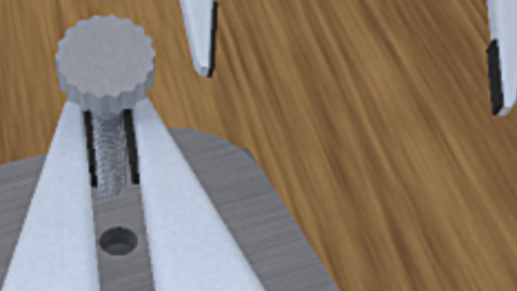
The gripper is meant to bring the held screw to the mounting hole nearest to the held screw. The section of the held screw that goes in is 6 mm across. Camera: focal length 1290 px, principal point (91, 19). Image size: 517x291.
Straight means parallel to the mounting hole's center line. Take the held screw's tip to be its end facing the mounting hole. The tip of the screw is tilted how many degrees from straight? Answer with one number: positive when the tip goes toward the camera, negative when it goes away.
-17°

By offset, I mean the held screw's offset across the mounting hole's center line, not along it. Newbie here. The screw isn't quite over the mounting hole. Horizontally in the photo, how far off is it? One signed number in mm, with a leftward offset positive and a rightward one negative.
+1.3 mm

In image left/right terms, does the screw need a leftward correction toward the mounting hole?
No
